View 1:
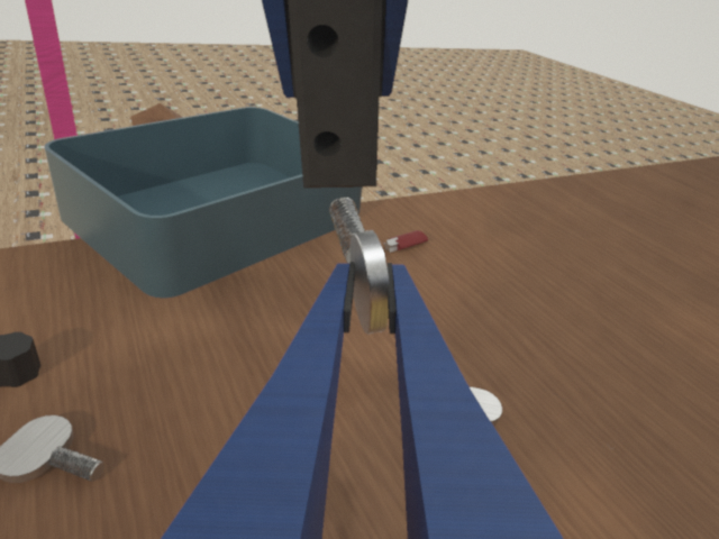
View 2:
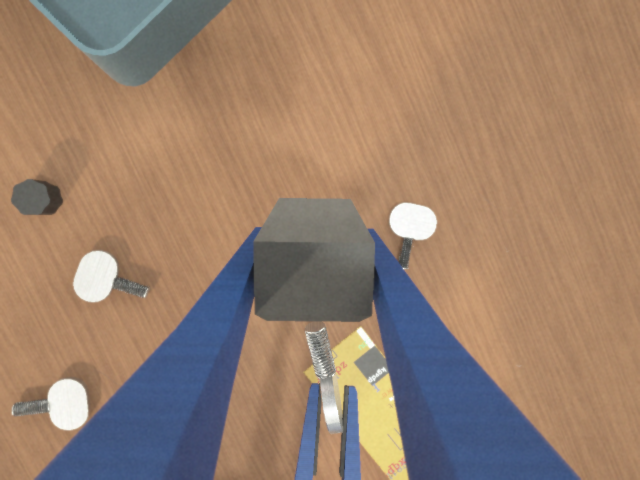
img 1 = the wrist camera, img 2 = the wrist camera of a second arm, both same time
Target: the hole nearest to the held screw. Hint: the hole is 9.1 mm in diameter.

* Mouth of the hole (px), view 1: (327,144)
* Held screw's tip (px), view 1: (341,206)
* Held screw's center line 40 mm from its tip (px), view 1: (378,313)
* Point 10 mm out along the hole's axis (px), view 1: (327,160)
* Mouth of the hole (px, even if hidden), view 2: (302,262)
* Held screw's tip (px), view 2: (314,326)
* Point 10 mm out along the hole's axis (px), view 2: (302,291)
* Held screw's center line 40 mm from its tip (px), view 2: (336,415)
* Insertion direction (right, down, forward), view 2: [0.02, -0.98, -0.22]
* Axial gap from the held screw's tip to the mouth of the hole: 25.5 mm
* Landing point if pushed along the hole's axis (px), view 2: (315,257)
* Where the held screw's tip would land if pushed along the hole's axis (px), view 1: (341,161)

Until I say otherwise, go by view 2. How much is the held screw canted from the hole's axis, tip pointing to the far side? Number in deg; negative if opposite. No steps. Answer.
-7

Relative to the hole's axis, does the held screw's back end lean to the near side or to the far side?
Far side

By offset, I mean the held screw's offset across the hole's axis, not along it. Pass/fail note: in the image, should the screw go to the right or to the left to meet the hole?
To the left

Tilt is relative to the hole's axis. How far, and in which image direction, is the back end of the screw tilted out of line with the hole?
13° to the right

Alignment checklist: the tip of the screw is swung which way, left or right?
left

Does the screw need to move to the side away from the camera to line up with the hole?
No

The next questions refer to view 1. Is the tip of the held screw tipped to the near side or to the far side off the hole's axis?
Near side

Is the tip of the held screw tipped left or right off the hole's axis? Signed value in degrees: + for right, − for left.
-13

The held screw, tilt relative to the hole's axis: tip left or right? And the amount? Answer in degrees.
Left, 13°
